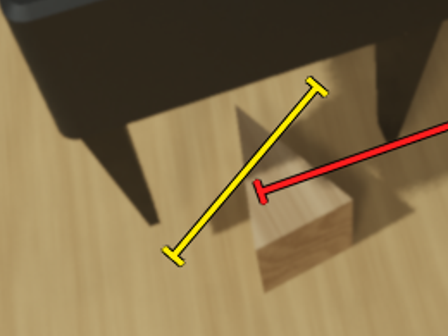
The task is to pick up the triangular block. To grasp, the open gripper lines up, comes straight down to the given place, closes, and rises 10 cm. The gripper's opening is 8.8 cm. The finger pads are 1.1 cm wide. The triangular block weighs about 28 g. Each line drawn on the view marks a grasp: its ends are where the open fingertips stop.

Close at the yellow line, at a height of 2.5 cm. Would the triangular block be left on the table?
No
